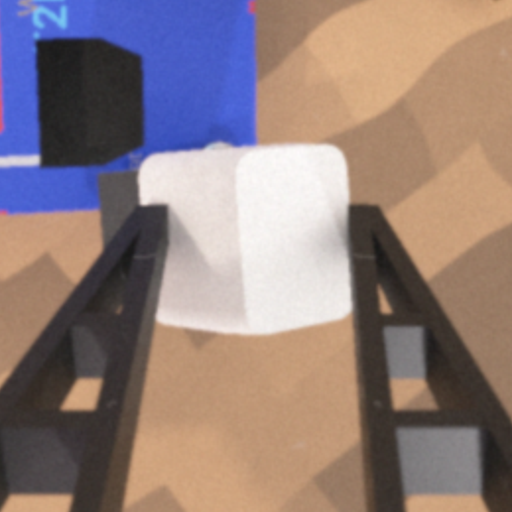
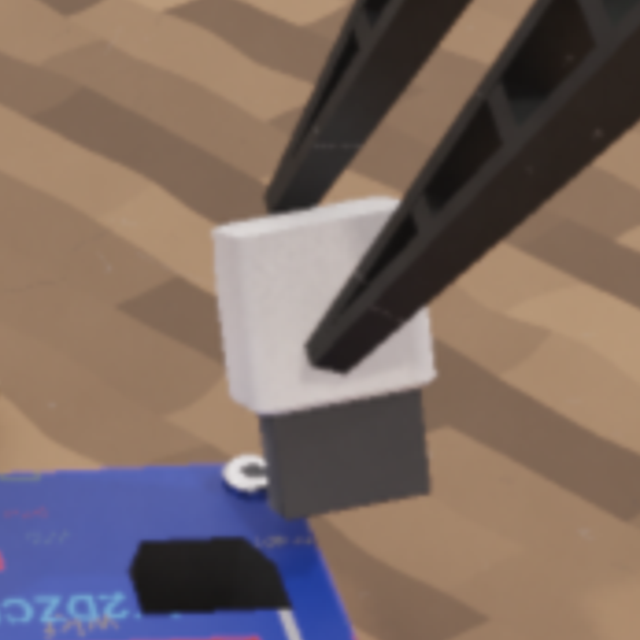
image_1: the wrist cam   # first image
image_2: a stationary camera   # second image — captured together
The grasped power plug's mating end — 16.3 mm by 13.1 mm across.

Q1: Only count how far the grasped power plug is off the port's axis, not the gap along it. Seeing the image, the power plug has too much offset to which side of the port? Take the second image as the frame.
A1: The right

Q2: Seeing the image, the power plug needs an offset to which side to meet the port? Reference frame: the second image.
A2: The left

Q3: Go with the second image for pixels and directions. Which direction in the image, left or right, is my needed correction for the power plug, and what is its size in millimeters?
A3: Left, 13.6 mm

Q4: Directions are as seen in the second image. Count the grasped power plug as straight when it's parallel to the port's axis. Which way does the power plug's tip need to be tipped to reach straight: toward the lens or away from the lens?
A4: Away from the lens, by 23°.

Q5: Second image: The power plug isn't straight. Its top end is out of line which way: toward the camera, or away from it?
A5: away

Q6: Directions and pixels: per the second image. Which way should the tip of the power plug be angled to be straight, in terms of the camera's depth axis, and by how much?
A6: Away from the camera, 23°

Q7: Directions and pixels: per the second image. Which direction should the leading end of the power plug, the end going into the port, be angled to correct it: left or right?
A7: left

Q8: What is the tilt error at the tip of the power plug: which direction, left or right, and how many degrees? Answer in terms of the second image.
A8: Right, 17°

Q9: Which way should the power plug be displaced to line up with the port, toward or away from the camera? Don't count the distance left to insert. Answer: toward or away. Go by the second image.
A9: toward

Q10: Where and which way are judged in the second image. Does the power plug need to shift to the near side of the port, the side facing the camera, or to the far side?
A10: near

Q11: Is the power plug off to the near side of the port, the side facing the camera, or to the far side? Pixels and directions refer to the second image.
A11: far
